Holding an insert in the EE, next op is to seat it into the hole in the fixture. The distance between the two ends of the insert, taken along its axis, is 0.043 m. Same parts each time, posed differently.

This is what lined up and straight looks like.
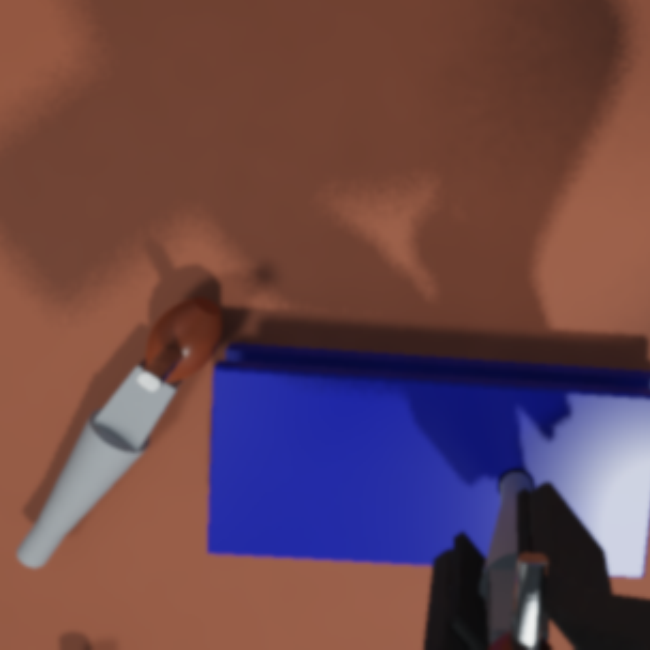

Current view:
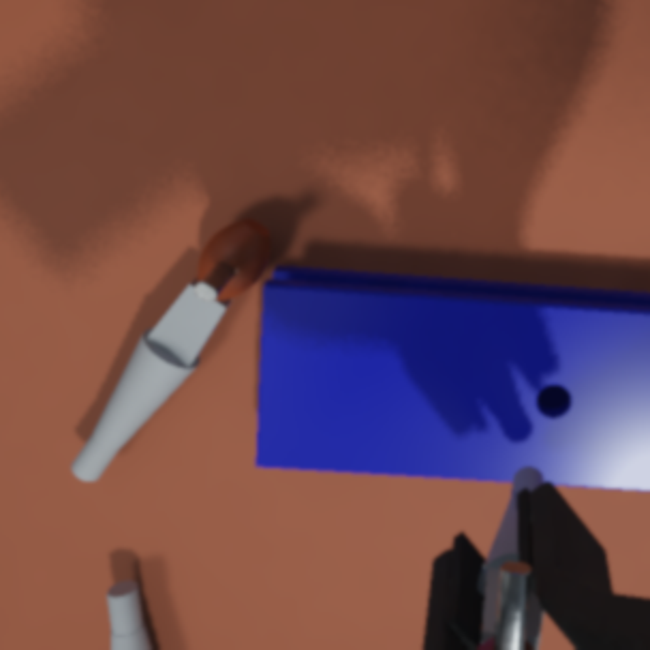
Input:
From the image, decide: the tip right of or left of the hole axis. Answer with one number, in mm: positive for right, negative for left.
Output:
-4.2
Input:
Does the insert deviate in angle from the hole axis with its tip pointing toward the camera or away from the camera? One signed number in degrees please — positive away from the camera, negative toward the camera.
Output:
-2
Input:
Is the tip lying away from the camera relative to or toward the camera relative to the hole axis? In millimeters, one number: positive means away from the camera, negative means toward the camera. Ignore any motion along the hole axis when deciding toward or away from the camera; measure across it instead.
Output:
7.7

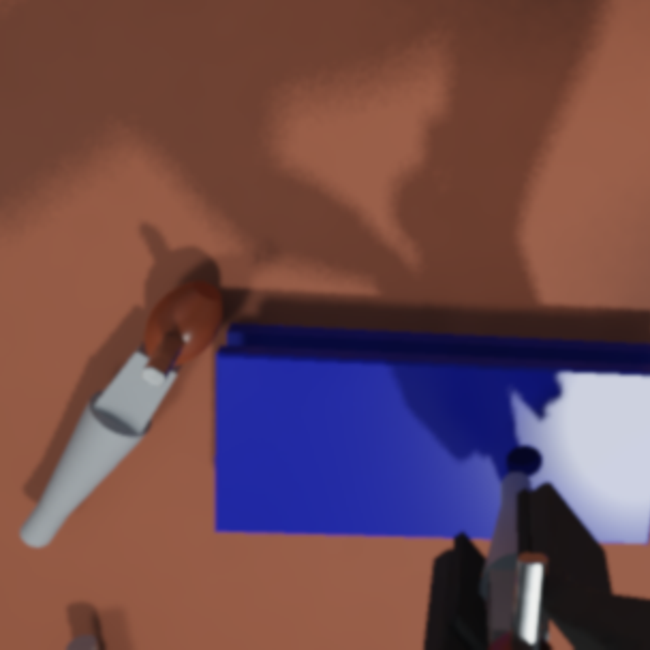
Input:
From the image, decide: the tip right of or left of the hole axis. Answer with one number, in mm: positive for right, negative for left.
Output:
-1.4
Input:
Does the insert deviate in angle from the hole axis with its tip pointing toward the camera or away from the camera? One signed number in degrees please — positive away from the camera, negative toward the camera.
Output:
6
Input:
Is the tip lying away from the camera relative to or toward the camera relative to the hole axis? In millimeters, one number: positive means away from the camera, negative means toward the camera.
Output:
2.7

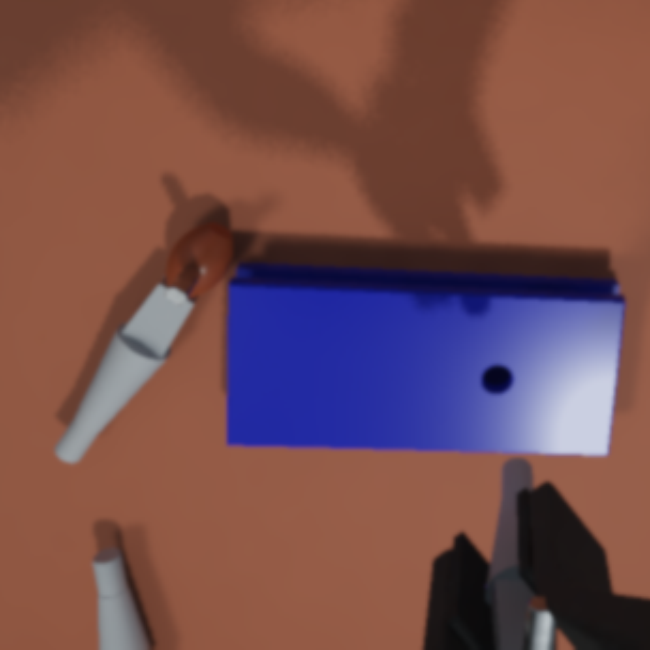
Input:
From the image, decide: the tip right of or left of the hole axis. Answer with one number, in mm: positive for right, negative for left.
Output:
1.3
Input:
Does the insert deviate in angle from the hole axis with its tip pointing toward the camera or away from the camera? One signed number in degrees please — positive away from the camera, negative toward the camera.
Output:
-5
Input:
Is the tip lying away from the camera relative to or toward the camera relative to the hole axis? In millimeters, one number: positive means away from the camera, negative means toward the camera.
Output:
1.7

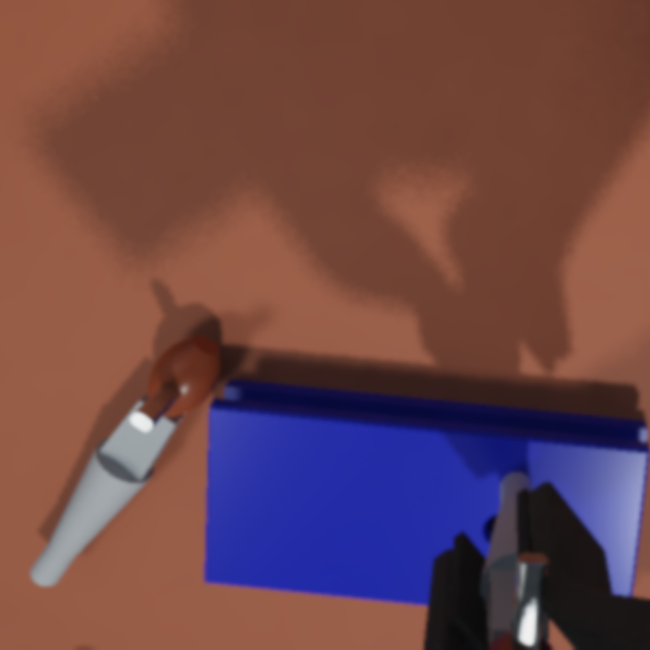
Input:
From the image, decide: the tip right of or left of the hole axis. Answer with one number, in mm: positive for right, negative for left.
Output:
1.1
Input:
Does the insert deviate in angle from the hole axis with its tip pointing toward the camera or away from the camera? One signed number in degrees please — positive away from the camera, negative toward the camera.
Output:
1
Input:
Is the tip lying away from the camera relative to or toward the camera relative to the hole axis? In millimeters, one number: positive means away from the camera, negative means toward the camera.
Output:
-7.0

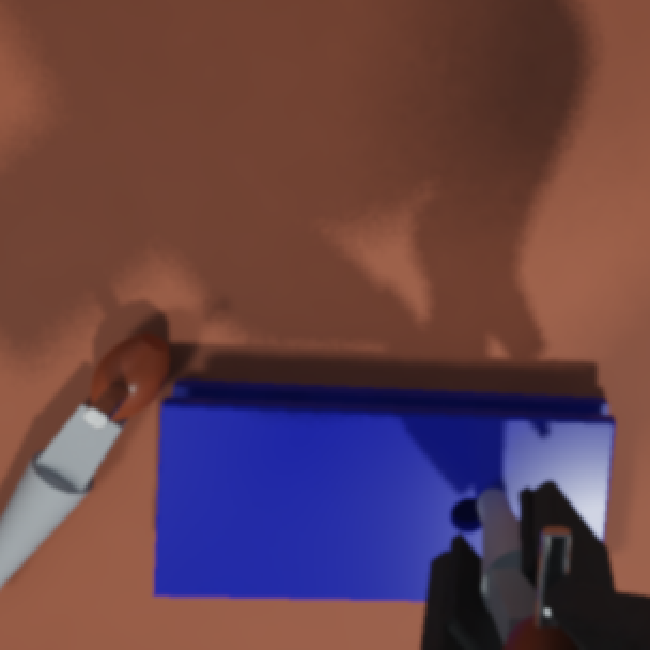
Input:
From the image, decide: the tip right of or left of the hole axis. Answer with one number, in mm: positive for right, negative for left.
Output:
3.2
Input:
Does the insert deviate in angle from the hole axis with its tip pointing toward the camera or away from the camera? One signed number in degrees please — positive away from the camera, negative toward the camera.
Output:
3
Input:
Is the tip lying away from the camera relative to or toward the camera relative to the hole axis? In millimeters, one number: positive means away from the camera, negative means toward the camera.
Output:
-1.5
